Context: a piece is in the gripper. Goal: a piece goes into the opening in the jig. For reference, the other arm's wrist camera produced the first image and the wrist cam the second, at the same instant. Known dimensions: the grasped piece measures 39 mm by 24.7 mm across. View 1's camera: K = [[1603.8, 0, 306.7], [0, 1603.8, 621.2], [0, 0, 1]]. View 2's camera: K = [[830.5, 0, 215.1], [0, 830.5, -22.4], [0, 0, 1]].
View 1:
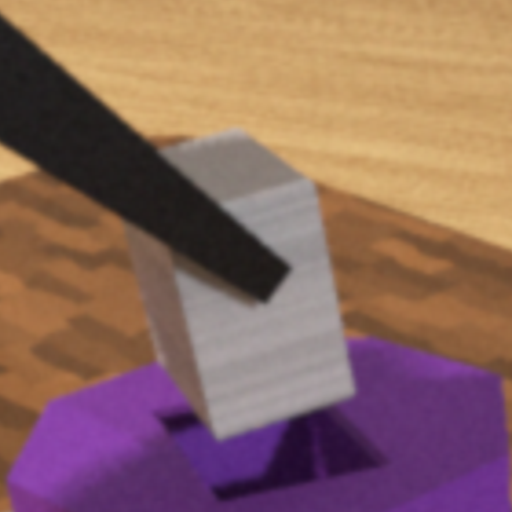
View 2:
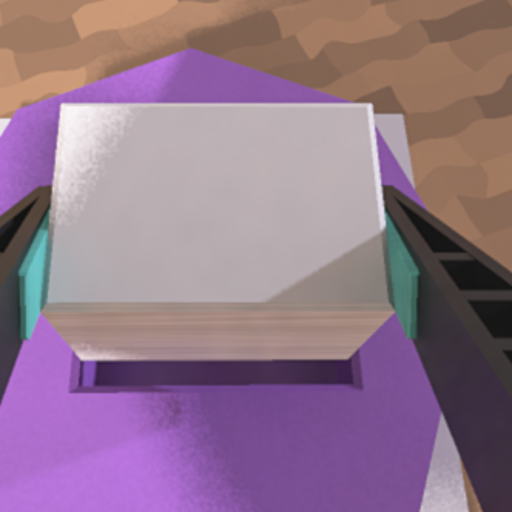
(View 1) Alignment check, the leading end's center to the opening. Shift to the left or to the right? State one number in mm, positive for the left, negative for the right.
-1.2
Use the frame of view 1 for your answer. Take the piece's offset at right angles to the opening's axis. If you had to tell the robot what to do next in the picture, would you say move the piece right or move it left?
I'd say move it right.
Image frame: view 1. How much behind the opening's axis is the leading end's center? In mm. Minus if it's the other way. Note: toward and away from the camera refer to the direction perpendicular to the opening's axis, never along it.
-0.4
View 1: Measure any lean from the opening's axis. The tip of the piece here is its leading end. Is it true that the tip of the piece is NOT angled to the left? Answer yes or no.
yes
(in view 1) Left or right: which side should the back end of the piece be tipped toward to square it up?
Right
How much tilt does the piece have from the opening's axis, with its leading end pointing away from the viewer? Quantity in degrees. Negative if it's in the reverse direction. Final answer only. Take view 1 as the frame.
+3
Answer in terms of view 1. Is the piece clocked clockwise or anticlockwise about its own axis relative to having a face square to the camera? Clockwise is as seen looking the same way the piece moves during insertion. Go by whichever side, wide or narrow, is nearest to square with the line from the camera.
Anticlockwise
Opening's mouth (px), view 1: [265, 436]
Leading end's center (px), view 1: [252, 380]
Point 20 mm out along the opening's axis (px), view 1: [253, 329]
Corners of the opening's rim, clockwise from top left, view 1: [158, 411], [303, 382], [383, 463], [221, 498]
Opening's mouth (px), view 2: [215, 289]
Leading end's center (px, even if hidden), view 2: [214, 274]
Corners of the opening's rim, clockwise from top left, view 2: [93, 208], [336, 205], [354, 382], [76, 384]
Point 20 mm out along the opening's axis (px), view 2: [213, 243]
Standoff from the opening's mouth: 10.8 mm
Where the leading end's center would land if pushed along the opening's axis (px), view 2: [215, 297]
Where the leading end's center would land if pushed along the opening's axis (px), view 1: [258, 437]
